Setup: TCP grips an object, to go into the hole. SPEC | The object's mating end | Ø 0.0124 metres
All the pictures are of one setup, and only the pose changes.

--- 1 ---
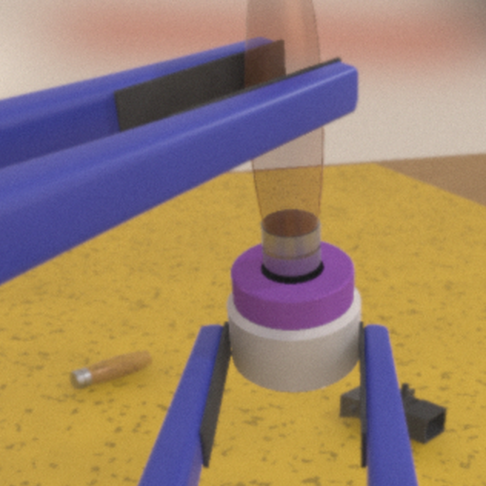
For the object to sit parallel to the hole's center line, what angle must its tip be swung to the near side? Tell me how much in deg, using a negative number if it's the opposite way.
0
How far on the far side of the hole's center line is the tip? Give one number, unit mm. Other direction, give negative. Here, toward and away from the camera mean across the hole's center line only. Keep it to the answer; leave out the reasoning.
0.0
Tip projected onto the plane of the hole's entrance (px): (292, 267)
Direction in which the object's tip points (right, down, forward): [0.00, 0.80, 0.60]

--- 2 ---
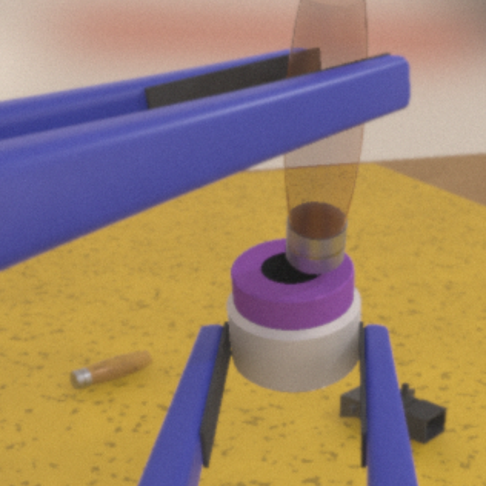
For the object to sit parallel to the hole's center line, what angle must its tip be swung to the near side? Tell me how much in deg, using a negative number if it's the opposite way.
+11
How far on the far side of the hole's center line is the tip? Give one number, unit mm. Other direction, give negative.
-2.0
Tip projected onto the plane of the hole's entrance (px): (315, 271)
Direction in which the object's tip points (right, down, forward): [-0.08, 0.67, 0.73]

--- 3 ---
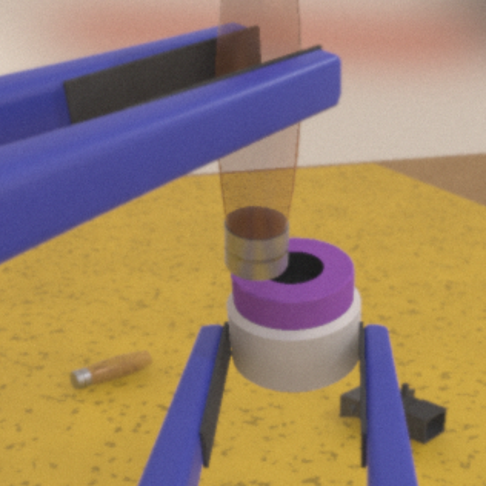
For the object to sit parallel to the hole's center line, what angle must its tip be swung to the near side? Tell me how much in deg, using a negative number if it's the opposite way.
+4
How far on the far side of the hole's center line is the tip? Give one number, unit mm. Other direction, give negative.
-12.3
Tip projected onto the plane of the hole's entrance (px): (259, 300)
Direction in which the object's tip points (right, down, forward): [-0.08, 0.76, 0.64]

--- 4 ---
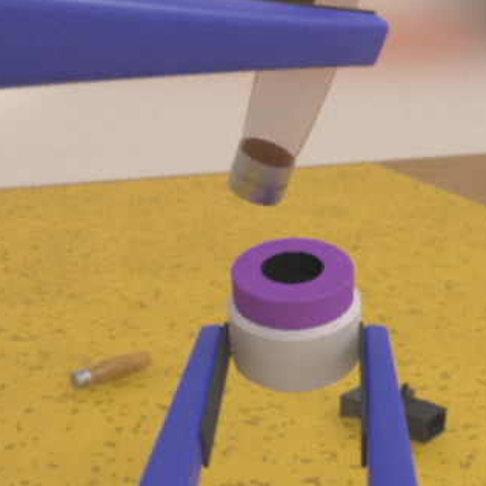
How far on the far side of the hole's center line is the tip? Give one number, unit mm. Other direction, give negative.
+10.2
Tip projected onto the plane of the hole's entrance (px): (258, 245)
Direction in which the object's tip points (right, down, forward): [-0.35, 0.76, 0.54]

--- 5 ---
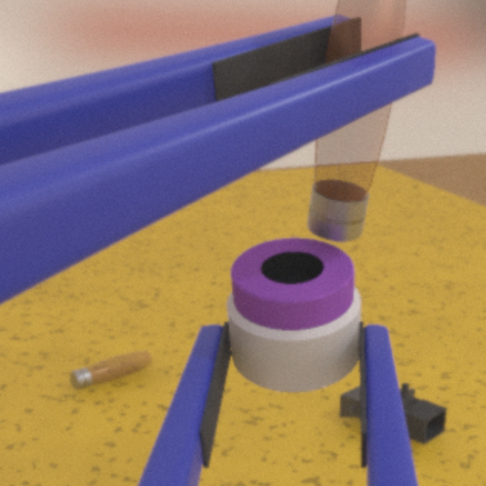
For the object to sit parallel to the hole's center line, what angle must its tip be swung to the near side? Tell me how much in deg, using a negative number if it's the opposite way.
-4
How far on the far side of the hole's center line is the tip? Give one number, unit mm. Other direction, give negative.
+8.8
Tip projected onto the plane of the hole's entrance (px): (334, 245)
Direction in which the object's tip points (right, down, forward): [-0.16, 0.84, 0.53]

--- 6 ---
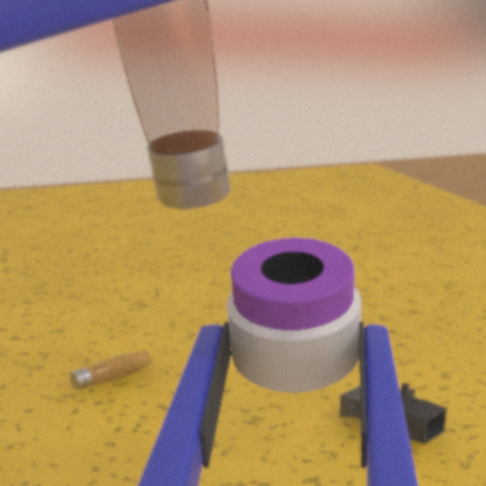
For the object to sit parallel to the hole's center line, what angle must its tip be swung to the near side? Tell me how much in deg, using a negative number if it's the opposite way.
-5
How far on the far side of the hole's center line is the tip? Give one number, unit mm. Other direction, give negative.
-24.5
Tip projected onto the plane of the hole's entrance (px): (211, 339)
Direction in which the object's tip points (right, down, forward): [0.08, 0.84, 0.53]

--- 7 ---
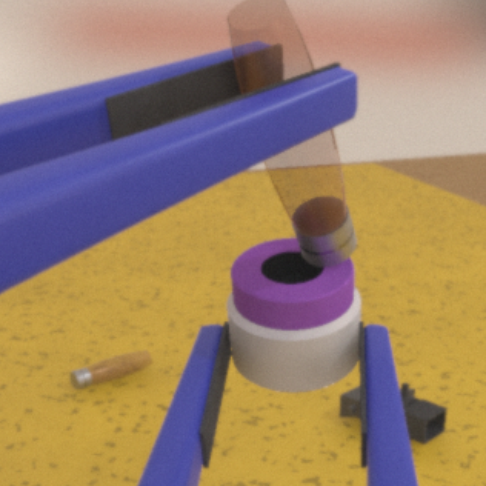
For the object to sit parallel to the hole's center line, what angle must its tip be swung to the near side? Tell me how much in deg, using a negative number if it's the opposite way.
+15
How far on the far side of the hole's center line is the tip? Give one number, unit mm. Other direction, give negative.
+4.6
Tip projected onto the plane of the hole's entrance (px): (329, 255)
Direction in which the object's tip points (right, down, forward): [0.20, 0.60, 0.78]

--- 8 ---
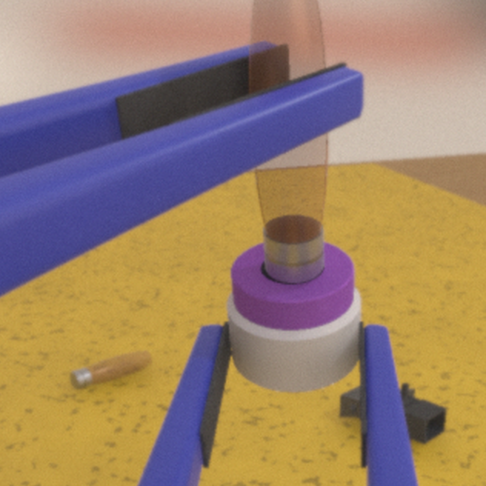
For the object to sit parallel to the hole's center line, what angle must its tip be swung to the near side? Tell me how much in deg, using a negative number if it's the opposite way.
+1
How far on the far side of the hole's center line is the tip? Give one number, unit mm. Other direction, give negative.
-2.7
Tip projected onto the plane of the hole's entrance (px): (294, 273)
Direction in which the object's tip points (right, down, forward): [-0.01, 0.79, 0.61]
